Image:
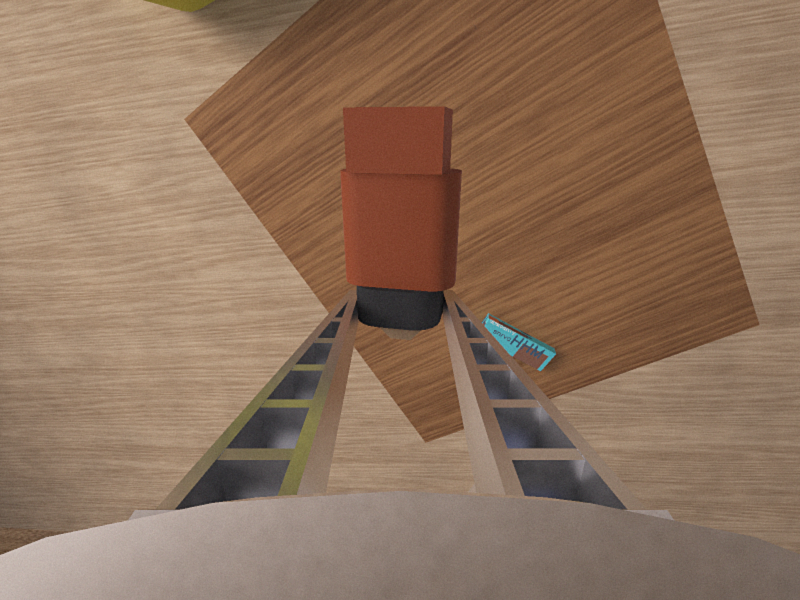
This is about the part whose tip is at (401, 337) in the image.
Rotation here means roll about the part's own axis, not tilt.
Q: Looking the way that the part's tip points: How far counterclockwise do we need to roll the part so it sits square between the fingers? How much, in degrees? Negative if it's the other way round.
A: 12
